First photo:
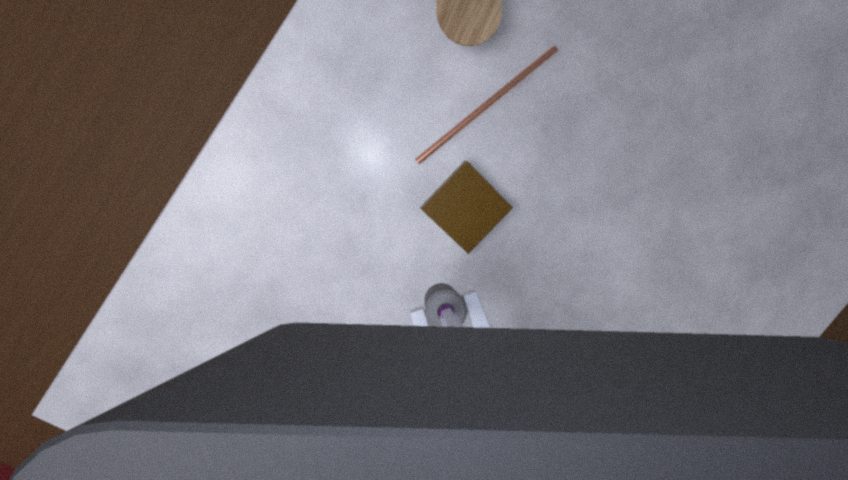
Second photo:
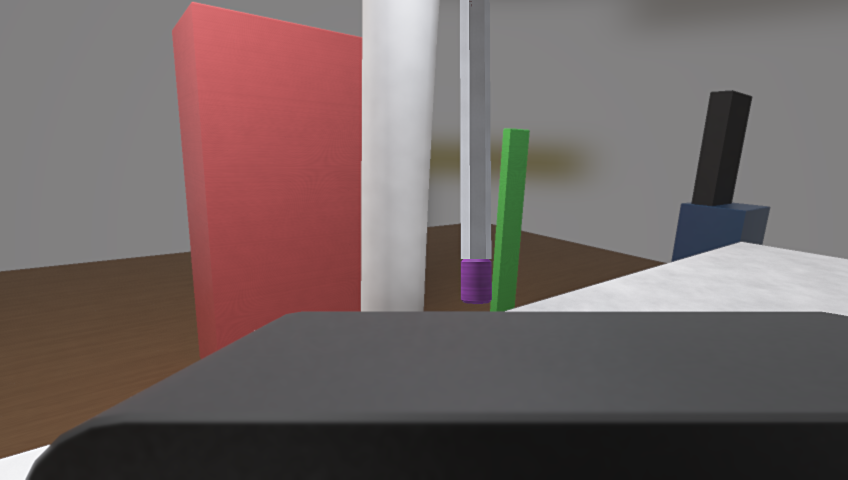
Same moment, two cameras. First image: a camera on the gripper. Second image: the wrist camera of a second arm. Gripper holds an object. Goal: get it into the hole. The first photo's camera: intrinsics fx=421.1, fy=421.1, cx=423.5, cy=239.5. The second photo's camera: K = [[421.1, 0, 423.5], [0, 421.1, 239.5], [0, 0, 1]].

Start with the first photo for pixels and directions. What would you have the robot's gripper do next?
It's lined up and straight, so guide it straight in.
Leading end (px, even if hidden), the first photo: [446, 313]
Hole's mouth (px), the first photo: [446, 311]
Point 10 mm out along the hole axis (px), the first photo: [447, 314]
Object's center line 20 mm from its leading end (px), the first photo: [448, 317]
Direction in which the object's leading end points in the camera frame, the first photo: [-0.01, 0.03, 1.00]
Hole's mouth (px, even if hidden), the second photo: [476, 318]
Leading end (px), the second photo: [476, 302]
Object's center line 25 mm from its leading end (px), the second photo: [475, 229]
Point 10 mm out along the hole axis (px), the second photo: [476, 288]
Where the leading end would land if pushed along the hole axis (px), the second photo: [476, 318]
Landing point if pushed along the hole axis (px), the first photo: [446, 311]
